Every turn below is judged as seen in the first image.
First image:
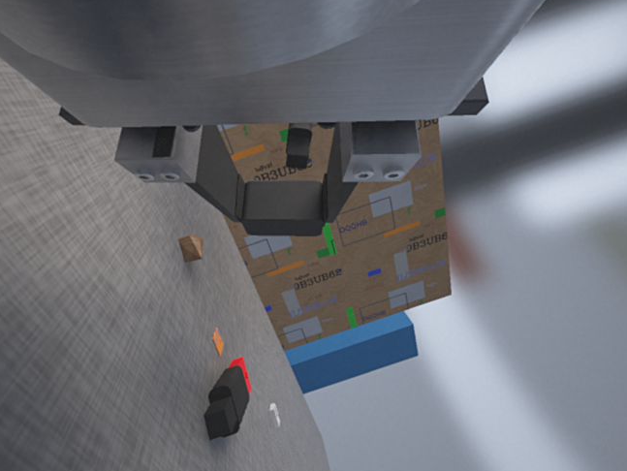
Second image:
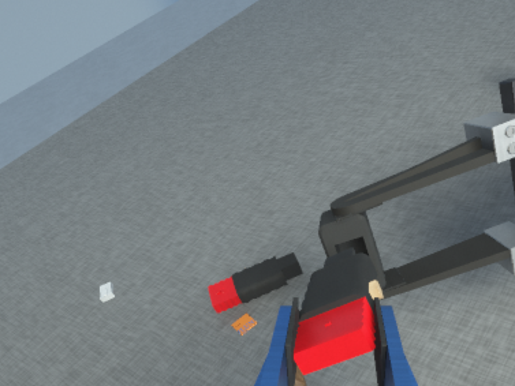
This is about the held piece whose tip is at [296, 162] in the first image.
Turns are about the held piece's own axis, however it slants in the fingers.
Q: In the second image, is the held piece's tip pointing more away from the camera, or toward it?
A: away
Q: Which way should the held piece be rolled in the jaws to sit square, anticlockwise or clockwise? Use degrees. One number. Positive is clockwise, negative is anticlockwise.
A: -25
